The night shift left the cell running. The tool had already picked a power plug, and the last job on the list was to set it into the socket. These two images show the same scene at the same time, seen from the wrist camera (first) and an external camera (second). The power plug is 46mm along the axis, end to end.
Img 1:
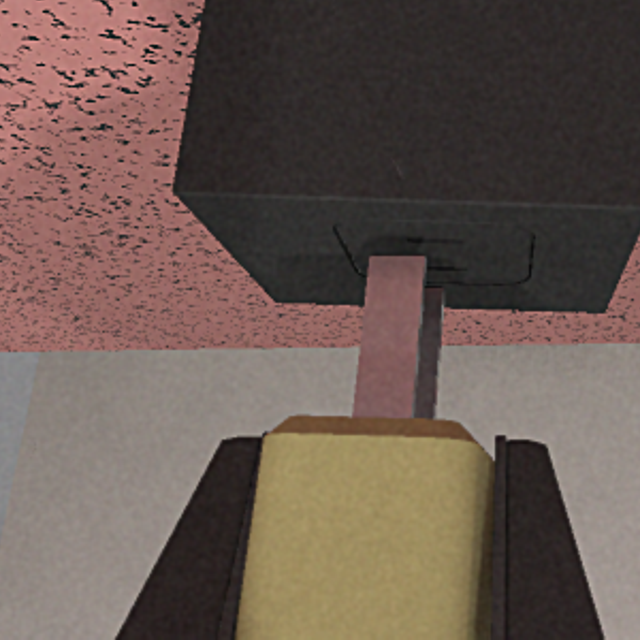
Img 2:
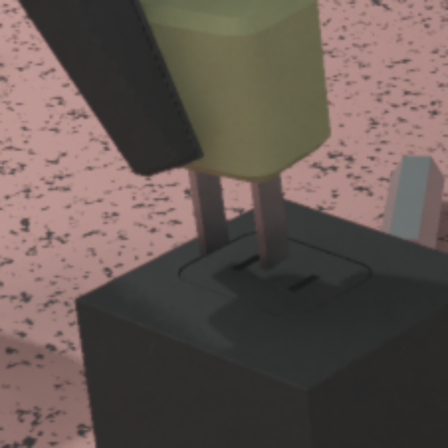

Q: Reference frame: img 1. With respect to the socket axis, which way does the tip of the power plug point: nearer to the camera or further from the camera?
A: further

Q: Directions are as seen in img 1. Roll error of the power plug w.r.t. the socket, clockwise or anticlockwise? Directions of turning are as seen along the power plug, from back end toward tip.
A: anticlockwise

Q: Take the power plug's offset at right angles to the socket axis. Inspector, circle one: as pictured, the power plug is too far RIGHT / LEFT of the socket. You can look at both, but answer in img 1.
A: Left

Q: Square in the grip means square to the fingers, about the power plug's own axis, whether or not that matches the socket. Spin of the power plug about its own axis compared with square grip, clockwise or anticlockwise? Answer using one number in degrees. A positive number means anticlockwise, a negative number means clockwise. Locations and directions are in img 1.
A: 7

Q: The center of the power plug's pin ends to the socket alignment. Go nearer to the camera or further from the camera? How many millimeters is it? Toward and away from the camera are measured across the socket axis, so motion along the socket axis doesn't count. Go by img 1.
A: 3.5 mm further

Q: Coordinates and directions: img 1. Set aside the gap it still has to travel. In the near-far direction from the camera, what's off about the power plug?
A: It's too near the camera.

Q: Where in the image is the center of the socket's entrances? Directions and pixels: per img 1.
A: (438, 255)

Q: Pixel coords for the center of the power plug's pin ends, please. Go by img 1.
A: (409, 271)

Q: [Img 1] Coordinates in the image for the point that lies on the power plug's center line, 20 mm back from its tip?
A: (393, 446)

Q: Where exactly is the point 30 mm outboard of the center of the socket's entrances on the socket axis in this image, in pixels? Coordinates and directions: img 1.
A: (422, 515)

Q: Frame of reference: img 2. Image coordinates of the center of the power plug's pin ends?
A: (245, 256)

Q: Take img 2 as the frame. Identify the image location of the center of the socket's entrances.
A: (275, 272)

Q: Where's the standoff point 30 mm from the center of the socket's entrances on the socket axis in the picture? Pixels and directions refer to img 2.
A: (262, 105)

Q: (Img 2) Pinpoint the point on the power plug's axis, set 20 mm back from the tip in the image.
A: (230, 145)

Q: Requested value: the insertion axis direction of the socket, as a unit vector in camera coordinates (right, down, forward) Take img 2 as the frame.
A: [-0.01, 0.82, 0.58]

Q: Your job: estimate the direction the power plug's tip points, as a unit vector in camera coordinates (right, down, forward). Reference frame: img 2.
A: [0.03, 0.82, 0.57]

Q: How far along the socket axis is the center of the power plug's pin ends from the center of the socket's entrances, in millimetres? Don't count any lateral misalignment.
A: 3.1 mm

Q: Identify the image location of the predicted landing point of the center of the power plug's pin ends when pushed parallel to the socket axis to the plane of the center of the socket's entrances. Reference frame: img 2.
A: (246, 273)

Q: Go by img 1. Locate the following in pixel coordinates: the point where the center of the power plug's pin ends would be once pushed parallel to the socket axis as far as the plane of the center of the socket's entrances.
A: (411, 246)
